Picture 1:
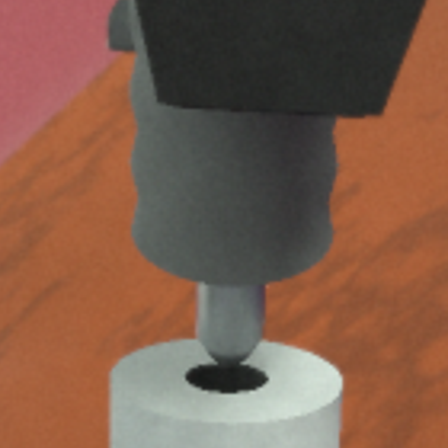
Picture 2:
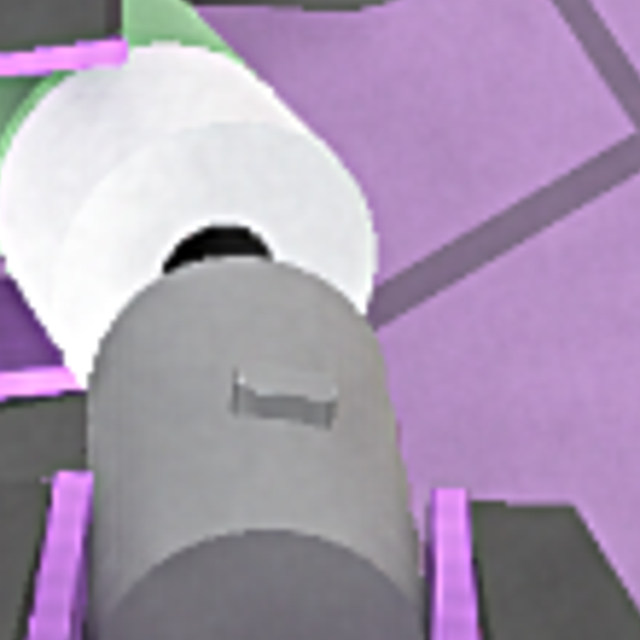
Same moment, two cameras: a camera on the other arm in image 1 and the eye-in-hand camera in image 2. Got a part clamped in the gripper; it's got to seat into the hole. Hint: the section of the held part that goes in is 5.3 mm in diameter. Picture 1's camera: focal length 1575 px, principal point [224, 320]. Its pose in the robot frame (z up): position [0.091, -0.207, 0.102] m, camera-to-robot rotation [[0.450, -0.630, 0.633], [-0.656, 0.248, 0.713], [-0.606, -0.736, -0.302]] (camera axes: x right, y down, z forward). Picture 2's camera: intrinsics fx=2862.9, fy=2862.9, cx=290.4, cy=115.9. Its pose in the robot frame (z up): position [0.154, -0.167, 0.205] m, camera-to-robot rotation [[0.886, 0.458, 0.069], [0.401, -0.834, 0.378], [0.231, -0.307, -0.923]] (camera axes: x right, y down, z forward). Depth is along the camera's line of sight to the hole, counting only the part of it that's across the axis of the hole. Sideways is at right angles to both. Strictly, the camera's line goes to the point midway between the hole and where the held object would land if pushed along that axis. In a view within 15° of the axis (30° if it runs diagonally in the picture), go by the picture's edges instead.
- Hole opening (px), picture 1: [226, 377]
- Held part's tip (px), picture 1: [229, 351]
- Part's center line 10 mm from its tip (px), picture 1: [232, 242]
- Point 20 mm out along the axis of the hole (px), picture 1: [234, 122]
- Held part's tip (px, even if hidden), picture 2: [229, 298]
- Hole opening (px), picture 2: [217, 279]
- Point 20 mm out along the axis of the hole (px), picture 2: [350, 449]
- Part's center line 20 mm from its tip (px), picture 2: [245, 481]
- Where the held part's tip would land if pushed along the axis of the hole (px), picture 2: [216, 282]
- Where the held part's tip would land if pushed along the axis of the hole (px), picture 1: [228, 377]

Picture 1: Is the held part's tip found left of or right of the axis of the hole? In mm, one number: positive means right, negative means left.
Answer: 0.2

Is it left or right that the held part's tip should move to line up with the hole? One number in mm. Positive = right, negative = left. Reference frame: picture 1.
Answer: -0.2

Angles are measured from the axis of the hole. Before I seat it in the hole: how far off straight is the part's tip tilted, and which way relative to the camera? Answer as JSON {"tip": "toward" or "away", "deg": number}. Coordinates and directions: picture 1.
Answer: {"tip": "away", "deg": 16}

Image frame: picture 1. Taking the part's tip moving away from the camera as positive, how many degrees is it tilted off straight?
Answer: 16°

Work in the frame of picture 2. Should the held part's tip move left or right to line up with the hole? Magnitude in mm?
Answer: 0.1 mm right
